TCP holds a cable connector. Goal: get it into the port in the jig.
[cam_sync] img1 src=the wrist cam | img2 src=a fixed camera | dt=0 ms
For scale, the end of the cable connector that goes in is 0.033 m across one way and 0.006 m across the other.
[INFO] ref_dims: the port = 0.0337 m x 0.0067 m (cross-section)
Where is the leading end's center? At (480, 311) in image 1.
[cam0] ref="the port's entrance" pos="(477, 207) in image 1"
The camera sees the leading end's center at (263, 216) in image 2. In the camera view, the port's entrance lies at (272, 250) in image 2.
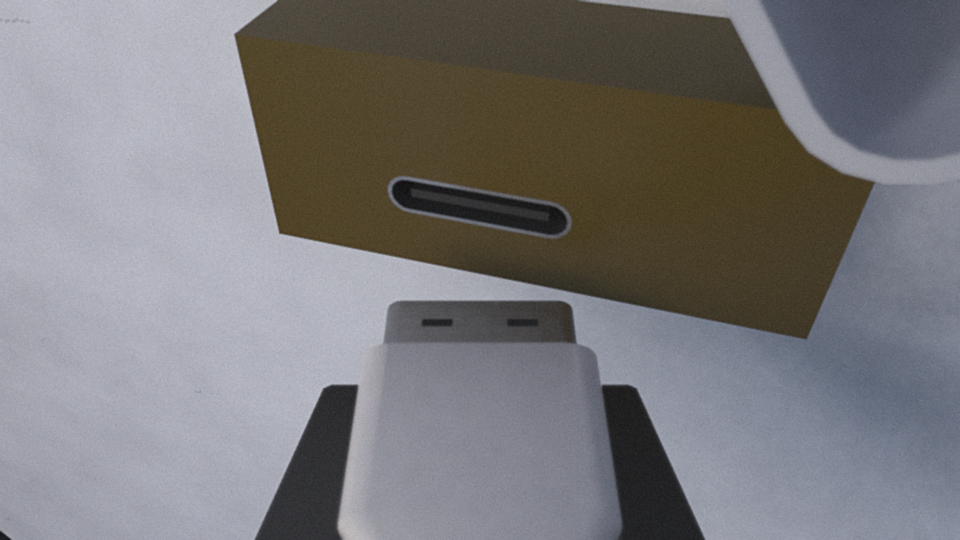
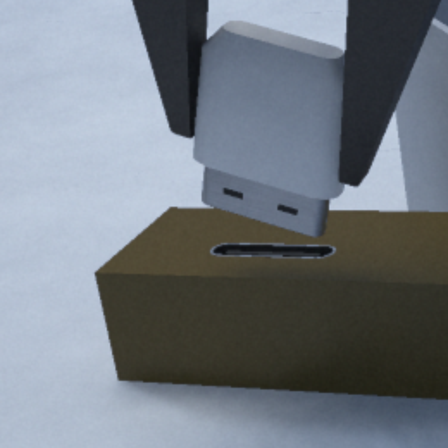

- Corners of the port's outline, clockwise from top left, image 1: (392, 177), (567, 208), (564, 237), (394, 206)
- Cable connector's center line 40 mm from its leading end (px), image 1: (480, 520)
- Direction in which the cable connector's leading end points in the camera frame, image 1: [0.00, -0.68, 0.73]
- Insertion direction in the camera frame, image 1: [0.28, -0.64, 0.72]
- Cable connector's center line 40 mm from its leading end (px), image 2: (279, 68)
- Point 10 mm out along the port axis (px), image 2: (266, 215)
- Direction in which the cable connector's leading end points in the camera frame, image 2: [-0.15, 0.85, 0.50]
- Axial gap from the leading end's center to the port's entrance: 15 mm
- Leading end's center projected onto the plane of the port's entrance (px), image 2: (272, 269)
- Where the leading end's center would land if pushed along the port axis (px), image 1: (501, 259)
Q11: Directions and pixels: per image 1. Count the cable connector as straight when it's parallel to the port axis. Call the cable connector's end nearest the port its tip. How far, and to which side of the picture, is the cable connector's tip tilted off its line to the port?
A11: 16° to the left
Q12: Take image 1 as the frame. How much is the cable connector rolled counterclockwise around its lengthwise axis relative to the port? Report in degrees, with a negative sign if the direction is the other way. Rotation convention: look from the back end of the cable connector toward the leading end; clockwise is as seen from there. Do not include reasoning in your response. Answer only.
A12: 0
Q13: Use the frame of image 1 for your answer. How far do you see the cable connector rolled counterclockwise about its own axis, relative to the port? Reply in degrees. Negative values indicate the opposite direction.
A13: 0
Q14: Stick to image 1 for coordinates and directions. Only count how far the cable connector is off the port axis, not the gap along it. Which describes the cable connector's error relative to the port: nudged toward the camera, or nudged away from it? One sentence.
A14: It's nudged away from the camera.
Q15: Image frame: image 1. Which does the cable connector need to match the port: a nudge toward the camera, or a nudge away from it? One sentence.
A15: It needs a nudge toward the camera.
